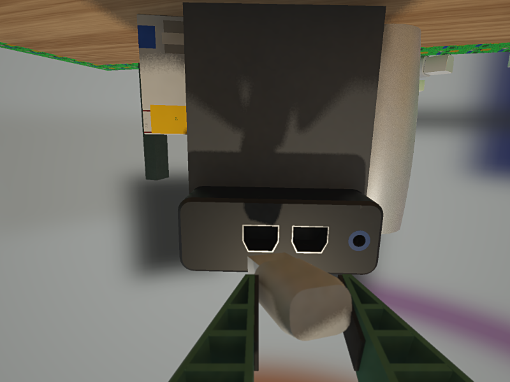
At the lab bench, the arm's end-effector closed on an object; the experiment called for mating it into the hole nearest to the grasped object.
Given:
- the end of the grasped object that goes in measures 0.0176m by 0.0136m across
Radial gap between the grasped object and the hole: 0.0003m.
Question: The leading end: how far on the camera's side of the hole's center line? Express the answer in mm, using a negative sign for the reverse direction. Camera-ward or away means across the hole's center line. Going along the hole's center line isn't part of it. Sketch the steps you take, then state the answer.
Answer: Leading end at [266, 269], hole at [260, 238]
Gap along the axis ≈ 26.2 mm
Pushed straight in, it lands at [266, 246]
Its miss has a component of 7.5 px away from the camera
Scale that way ≈ 1.78 px/mm
Offset = 7.5 / 1.78 = 4.2 mm
=> -4.2

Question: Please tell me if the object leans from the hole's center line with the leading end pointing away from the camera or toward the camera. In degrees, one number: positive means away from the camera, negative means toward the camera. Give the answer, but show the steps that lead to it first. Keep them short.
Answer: Leading end at [266, 269]
30 mm back along its center line: [295, 291]
If it were straight, that would be at [268, 309]
The difference has a component of 14.7 px toward the camera
At about 2.57 px/mm, that's 14.7 / 2.57 = 5.7 mm
Its back end leans asin(5.7 / 30) = 11° that way, so its leading end points away from the camera
=> 11

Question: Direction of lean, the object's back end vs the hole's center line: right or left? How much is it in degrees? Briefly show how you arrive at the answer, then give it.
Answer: Leading end at [266, 269]
30 mm back along its center line: [295, 291]
If it were straight, that would be at [268, 309]
The difference has a component of 27.1 px right
At about 2.88 px/mm, that's 27.1 / 2.88 = 9.4 mm
Its back end leans asin(9.4 / 30) = 18° that way, so its leading end points left
=> Right, 18°

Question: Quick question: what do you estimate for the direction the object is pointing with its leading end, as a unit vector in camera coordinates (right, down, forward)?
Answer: [-0.30, -0.02, 0.95]

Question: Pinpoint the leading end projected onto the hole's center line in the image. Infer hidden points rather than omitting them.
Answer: [260, 260]
